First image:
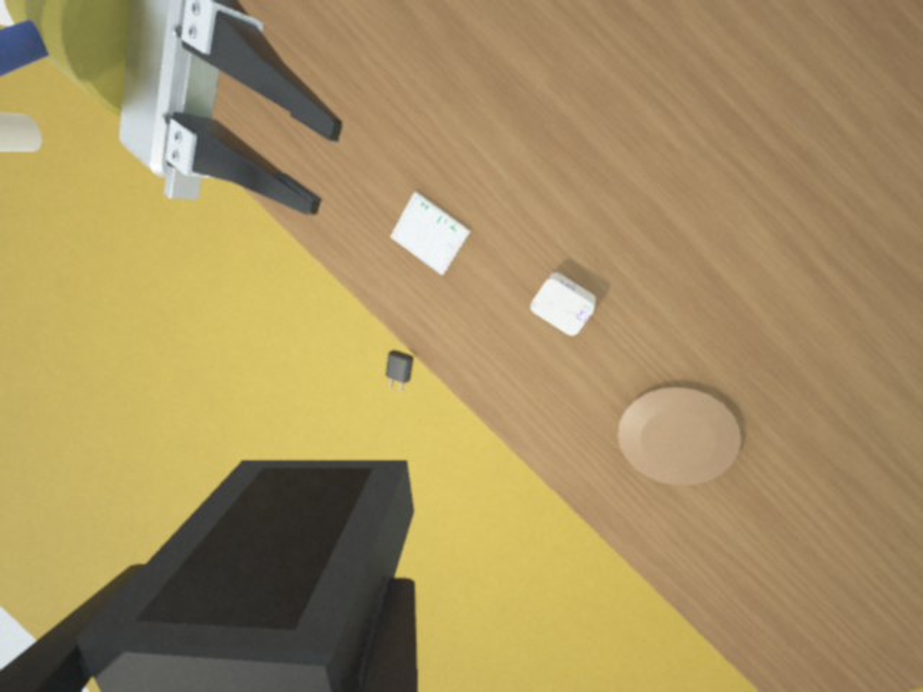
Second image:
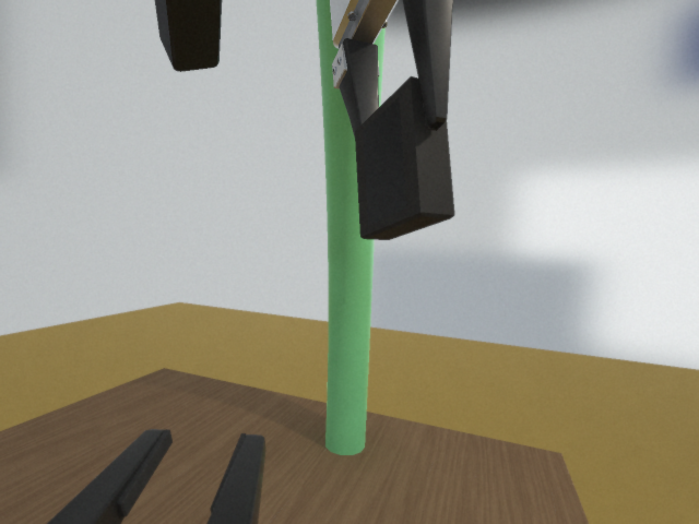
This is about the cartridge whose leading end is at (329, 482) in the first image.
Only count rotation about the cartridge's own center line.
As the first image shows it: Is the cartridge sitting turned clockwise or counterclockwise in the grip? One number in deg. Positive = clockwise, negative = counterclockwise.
-5
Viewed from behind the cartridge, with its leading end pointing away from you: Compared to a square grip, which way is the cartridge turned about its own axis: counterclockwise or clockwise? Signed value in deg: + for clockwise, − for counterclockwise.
-5
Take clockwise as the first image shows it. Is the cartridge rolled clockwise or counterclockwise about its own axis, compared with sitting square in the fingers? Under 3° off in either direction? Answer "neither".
counterclockwise
